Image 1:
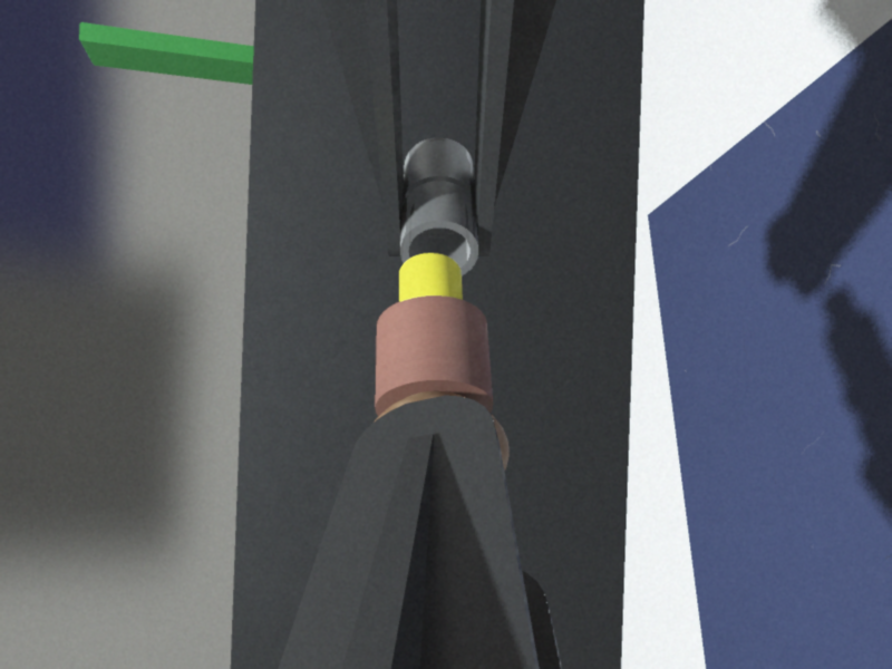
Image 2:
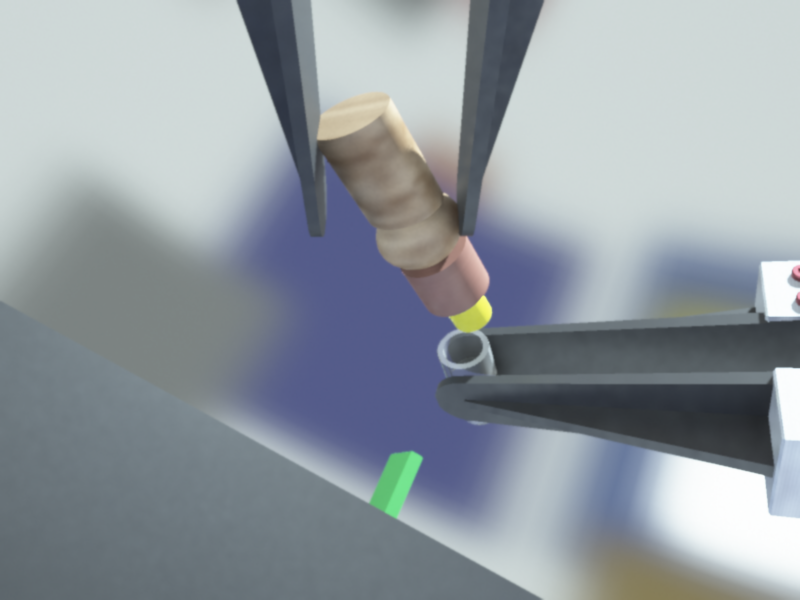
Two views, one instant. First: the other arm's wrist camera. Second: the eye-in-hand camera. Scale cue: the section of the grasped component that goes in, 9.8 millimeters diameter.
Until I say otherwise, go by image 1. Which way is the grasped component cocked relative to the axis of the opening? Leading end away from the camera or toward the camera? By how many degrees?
toward, 11.7°
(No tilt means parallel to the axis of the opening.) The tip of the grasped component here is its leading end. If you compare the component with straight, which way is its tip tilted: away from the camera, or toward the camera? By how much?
Toward the camera, 11.7 degrees
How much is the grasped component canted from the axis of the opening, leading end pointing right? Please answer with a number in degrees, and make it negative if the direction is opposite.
-1.4
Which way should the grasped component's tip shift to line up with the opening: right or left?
right
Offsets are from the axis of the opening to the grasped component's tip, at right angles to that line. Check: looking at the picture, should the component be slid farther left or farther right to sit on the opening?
Farther right
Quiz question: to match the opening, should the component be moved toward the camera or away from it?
Away from it
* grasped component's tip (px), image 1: (430, 271)
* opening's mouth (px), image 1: (439, 252)
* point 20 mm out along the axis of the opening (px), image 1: (440, 335)
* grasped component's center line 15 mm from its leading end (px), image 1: (432, 352)
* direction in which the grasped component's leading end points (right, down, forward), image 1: [-0.03, -0.85, 0.53]
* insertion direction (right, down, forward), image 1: [-0.01, -0.72, 0.69]
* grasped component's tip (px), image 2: (473, 317)
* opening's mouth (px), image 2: (463, 347)
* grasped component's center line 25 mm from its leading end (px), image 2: (430, 248)
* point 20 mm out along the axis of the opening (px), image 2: (446, 295)
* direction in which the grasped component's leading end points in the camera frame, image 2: [0.46, 0.65, 0.61]
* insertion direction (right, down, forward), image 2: [0.28, 0.68, 0.68]
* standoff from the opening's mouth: 10 mm
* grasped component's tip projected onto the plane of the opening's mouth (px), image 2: (481, 344)
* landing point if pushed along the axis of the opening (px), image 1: (430, 231)
